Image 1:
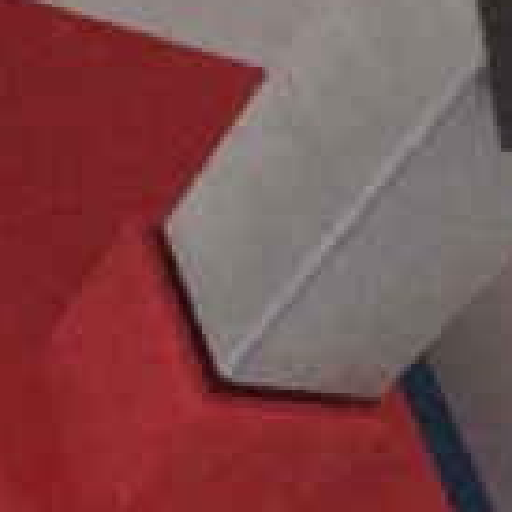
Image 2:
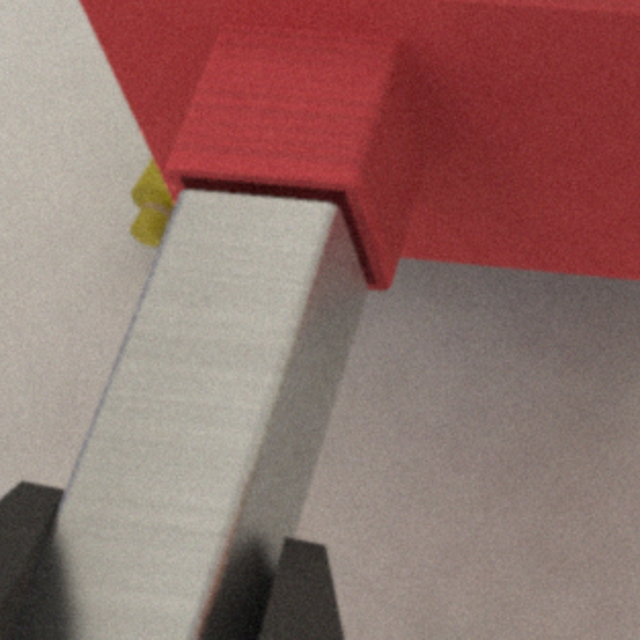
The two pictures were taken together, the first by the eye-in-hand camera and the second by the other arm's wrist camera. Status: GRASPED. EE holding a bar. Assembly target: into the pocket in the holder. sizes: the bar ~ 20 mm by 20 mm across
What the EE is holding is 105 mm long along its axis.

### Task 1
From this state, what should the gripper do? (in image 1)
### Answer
It's lined up and straight, so slide it straight in.
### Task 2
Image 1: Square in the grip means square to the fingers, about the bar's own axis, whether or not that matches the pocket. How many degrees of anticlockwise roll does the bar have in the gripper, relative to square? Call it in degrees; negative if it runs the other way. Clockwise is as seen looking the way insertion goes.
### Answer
19
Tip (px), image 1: (276, 310)
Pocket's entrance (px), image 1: (268, 320)
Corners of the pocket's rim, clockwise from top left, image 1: (148, 225), (317, 257), (381, 410), (210, 394)
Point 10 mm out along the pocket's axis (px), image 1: (319, 257)
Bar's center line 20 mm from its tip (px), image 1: (386, 176)
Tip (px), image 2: (276, 243)
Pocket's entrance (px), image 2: (281, 232)
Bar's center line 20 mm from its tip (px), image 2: (227, 386)
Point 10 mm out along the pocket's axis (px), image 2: (257, 300)
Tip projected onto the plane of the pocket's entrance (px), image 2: (280, 231)
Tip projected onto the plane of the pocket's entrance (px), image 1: (267, 321)
